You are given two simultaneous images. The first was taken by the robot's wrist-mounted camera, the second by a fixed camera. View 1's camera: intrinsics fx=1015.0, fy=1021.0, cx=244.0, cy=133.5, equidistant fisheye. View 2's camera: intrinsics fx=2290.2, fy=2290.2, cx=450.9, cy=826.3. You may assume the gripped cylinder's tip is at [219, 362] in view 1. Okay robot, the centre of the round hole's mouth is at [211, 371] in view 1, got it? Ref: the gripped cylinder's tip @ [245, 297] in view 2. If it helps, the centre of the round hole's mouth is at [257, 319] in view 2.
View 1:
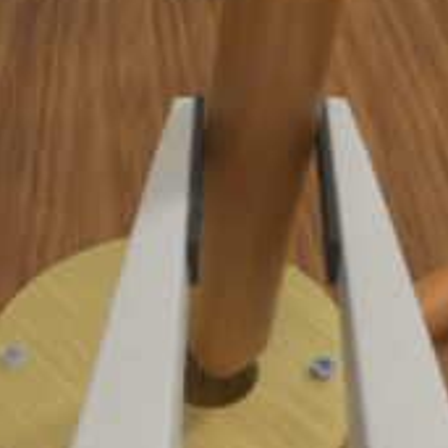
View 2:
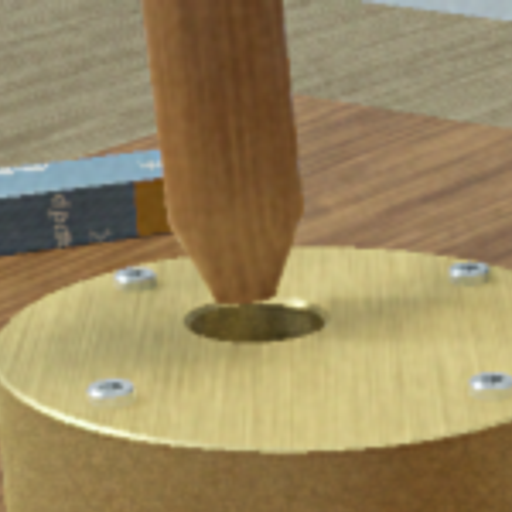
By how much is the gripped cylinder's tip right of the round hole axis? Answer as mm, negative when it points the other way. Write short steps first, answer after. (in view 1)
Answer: Tip at [219, 362], round hole at [211, 371]
Gap along the axis ≈ 2.7 mm
Pushed straight in, it lands at [220, 370]
Its miss has a component of 8.4 px right
Scale that way ≈ 4.79 px/mm
Offset = 8.4 / 4.79 = 1.8 mm
Answer: 1.8
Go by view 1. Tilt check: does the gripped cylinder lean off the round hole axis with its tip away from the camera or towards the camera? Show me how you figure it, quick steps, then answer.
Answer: If it were straight, the gripped cylinder would be seen about 39° from end-on
It's seen about 38° from end-on
Its back end leans 39 - 38 = 1° towards the camera, so its tip points away from the camera
Answer: Away
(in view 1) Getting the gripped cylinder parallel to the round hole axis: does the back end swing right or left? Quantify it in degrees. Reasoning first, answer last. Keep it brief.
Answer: Tip at [219, 362]
50 mm back along its center line: [250, 186]
If it were straight, that would be at [215, 178]
The difference has a component of 35.4 px right
At about 5.79 px/mm, that's 35.4 / 5.79 = 6.1 mm
Its back end leans asin(6.1 / 50) = 7° that way, so its tip points left
Answer: Left, 7°
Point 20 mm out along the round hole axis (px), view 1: [209, 306]
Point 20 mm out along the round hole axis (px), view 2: [250, 169]
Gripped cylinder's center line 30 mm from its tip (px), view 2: [219, 65]
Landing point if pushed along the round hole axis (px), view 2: [246, 316]
